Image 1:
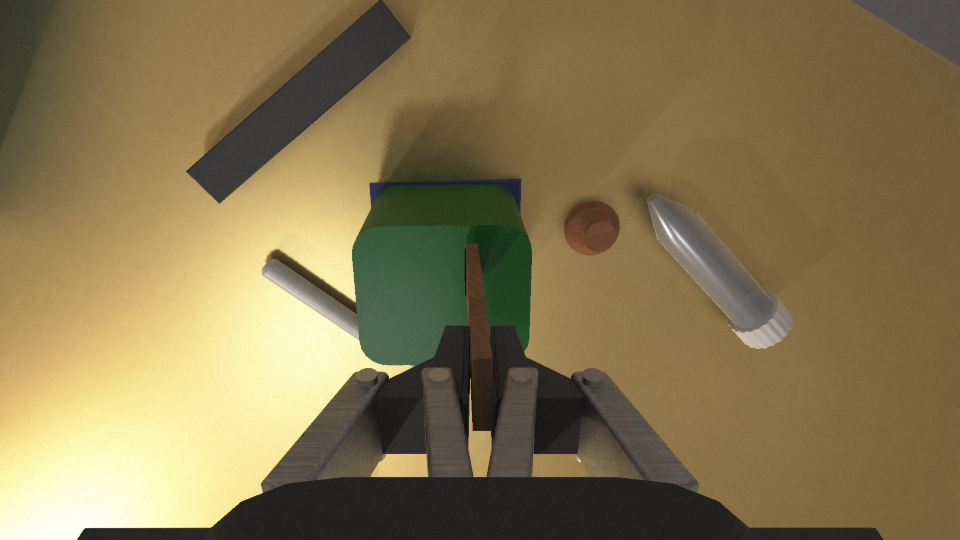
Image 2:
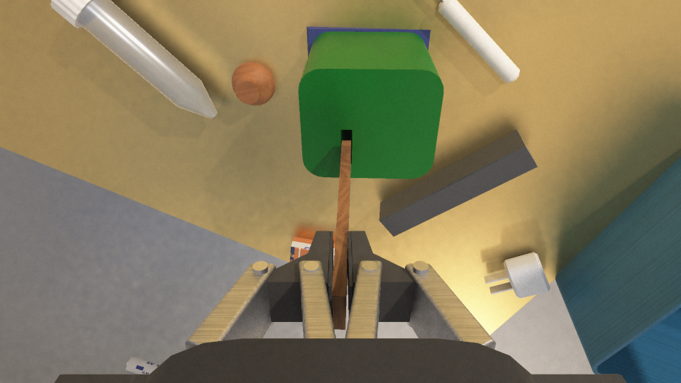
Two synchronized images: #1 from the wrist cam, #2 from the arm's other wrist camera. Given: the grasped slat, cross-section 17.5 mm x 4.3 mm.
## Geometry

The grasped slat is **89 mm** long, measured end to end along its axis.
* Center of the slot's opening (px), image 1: (471, 271)
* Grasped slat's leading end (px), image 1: (471, 267)
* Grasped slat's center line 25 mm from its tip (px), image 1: (473, 291)
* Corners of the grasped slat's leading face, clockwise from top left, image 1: (465, 243), (477, 243), (478, 290), (466, 290)
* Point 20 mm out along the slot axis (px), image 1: (473, 294)
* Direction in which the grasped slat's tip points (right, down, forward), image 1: [-0.04, -0.31, 0.95]
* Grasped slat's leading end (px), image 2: (346, 155)
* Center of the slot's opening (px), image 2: (346, 147)
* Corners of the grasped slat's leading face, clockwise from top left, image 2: (341, 140), (351, 140), (350, 170), (342, 170)
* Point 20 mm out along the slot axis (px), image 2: (345, 169)
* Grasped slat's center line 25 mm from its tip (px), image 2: (344, 188)
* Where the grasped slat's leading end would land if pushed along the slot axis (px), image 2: (346, 152)
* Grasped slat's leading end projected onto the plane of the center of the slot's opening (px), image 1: (471, 264)
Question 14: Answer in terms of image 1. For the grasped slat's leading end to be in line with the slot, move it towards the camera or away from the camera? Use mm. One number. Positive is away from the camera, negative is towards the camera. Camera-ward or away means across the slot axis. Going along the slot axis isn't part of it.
+3.0
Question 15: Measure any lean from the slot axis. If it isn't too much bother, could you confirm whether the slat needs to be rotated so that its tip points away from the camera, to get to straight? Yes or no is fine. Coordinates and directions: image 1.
No
